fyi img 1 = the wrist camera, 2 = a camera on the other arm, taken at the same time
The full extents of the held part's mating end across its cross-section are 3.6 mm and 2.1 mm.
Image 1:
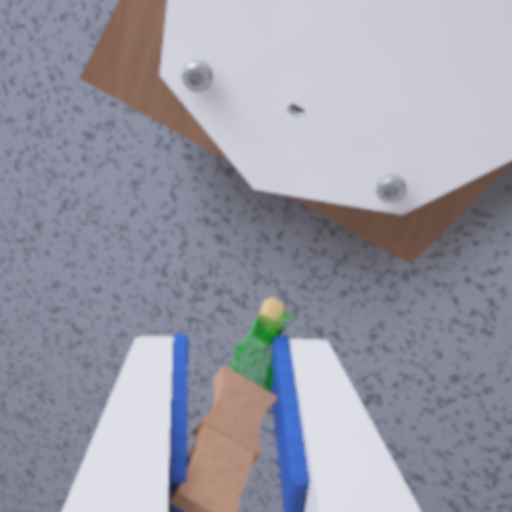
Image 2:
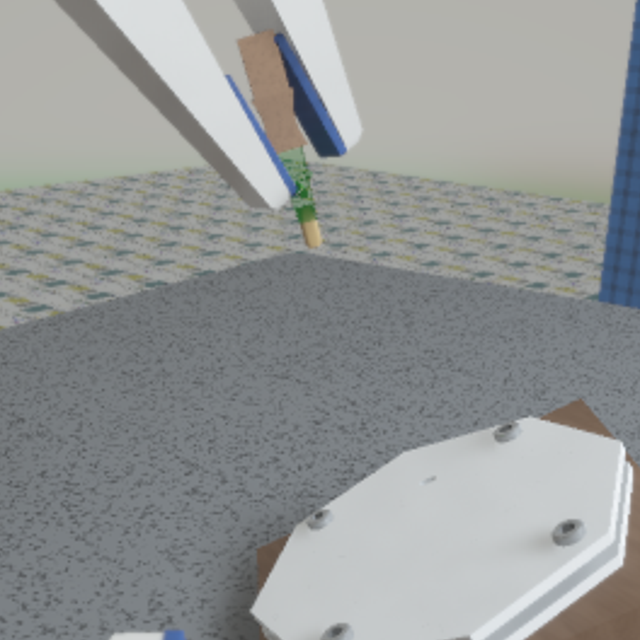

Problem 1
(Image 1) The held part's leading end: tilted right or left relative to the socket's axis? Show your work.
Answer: Leading end at (276, 303)
30 mm back along its center line: (227, 439)
If it were straight, that would be at (263, 457)
The difference has a component of 36.9 px left
At about 7.95 px/mm, that's 36.9 / 7.95 = 4.6 mm
Its tail end leans asin(4.6 / 30) = 9° that way, so its leading end points right
Answer: right

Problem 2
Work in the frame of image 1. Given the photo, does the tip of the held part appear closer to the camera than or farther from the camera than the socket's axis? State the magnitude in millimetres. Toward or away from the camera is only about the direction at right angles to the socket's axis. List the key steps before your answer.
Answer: Image 1: leading end at (276, 303), socket at (296, 111)
Image 2: leading end at (314, 246), socket at (427, 480)
Let g be the gap along the axis, d the offset away from image 1's camera, and s the offset to the right in image 1
s ≈ -0.9 mm
In image 1 it looks 29.3 mm out along the axis: 0.46 g + 0.89 d = 29.3
In image 2 it looks 55.0 mm out along the axis: 0.9 g + 0.38 d - 0.2 s = 55.0
Solving: g = 60.1 mm, d = 1.8 mm
Answer: 1.8 mm farther

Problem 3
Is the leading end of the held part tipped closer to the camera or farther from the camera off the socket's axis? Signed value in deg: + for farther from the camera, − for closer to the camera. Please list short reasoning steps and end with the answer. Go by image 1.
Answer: If it were straight, the held part would be seen about 41° from end-on
It's seen about 37° from end-on
Its tail end leans 41 - 37 = 4° closer to the camera, so its leading end points farther from the camera
Answer: 4

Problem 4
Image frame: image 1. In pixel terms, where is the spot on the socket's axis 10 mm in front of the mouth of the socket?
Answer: (294, 134)

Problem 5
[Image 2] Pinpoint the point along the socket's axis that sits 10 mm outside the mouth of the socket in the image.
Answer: (410, 445)

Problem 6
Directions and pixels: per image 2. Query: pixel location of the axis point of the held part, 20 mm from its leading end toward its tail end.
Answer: (287, 150)

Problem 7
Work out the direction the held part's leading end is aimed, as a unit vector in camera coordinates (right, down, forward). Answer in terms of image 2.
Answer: [0.26, 0.85, 0.45]

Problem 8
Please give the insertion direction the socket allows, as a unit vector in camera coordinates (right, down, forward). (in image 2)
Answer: [0.43, 0.79, 0.45]

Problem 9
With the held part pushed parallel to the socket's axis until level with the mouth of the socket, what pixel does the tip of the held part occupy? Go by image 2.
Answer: (426, 477)

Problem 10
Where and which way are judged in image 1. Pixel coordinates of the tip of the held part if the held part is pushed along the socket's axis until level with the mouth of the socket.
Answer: (291, 117)
